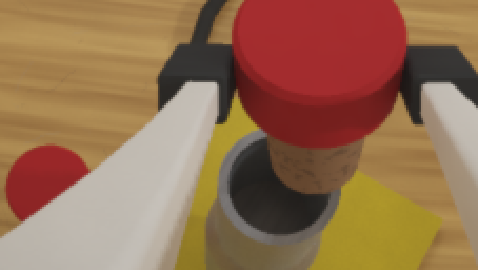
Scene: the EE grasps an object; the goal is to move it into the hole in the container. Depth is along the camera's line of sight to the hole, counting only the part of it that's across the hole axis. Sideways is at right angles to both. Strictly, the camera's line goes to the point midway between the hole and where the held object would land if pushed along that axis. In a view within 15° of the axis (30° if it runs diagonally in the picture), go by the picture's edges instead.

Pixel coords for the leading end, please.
(315, 155)
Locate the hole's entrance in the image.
(279, 184)
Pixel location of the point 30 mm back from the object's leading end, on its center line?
(318, 56)
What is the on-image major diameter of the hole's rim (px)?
103 px
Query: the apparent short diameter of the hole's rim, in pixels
98 px
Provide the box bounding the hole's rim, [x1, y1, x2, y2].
[228, 136, 330, 235]
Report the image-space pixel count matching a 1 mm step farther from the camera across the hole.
5.2
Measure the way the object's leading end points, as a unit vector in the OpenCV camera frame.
[0.00, 0.69, 0.72]
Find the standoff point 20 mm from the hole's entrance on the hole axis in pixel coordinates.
(289, 155)
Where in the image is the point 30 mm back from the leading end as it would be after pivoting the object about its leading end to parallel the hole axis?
(339, 99)
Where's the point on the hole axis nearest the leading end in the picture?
(282, 175)
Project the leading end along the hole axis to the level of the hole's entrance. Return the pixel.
(310, 165)
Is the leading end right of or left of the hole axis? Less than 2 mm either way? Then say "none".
right
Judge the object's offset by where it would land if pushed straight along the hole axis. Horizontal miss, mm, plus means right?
4.0 mm
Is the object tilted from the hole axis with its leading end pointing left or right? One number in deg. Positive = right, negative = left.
10
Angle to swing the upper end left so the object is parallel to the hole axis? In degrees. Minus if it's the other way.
-10
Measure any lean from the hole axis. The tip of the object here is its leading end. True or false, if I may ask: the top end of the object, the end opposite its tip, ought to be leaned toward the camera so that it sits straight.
True
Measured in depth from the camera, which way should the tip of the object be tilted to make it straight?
Away from the camera
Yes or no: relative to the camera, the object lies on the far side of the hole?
Yes
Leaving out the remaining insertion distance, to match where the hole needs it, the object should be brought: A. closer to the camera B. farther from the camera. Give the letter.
A
